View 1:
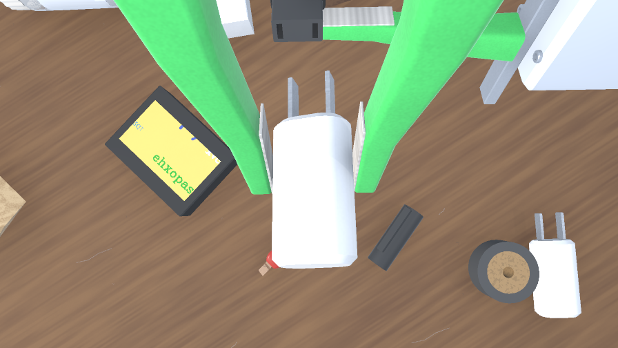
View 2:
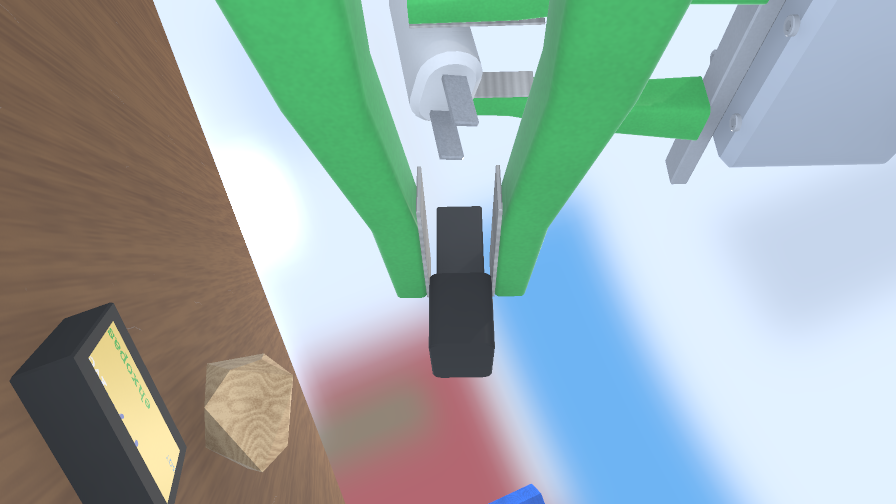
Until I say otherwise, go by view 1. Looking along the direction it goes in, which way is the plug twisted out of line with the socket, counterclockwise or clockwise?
It's twisted 17° counterclockwise out of line.
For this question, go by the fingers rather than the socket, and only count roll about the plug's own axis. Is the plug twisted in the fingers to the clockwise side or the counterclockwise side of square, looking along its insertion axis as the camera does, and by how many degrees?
the counterclockwise side, 17 degrees
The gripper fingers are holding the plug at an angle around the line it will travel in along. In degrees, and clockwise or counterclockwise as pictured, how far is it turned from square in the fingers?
17 degrees, counterclockwise
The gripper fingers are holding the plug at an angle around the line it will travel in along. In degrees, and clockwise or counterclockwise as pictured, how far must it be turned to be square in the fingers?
17 degrees, clockwise
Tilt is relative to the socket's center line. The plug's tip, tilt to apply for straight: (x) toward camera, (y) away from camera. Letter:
y
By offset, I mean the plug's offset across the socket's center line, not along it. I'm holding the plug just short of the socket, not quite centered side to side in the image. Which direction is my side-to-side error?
Rightward.
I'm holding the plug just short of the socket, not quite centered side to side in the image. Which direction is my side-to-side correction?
Leftward.
